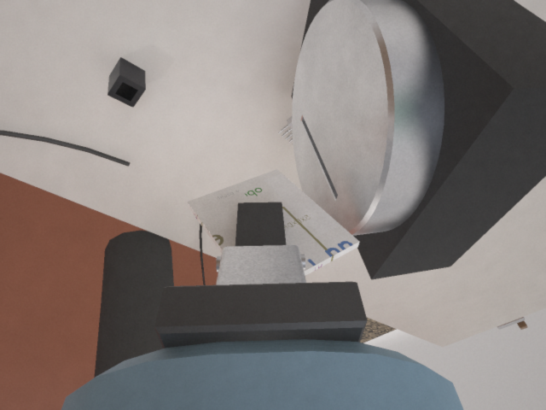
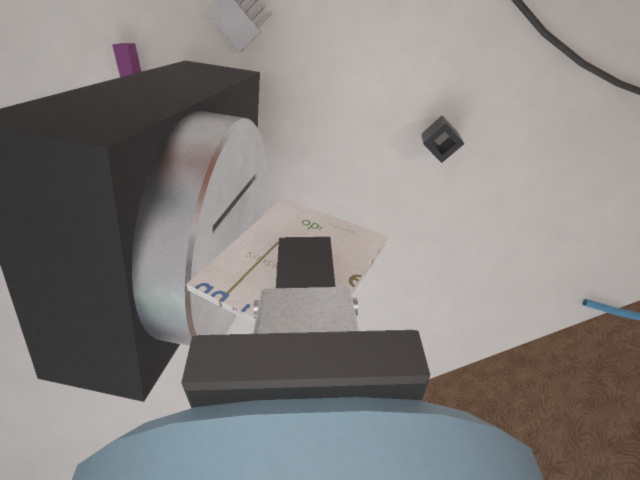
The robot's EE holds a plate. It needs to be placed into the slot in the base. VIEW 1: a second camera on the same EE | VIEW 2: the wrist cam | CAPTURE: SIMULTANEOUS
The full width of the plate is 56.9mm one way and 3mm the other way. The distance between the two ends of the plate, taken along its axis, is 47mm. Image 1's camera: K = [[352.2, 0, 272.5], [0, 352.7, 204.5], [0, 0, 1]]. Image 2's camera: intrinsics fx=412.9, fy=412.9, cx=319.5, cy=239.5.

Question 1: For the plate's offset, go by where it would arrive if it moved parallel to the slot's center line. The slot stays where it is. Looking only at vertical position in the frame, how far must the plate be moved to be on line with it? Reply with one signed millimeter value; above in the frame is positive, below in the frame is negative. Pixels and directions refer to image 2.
+14.9 mm

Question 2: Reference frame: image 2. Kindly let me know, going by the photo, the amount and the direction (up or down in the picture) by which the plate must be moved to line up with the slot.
Up, 14.9 mm

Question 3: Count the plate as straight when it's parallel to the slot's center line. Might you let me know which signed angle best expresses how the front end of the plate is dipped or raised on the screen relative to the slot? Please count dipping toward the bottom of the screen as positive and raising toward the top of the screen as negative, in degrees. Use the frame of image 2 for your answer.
-10°

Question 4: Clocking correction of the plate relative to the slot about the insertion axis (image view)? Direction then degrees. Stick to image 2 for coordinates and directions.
CW 11 deg

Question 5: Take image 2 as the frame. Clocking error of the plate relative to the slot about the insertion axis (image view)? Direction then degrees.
CCW 11 deg

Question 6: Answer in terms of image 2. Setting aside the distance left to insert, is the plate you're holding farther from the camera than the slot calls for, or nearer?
Nearer

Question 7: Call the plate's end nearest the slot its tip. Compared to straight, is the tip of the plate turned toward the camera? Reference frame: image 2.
No

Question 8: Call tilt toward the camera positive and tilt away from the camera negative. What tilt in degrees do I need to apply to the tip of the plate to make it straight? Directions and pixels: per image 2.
+17°
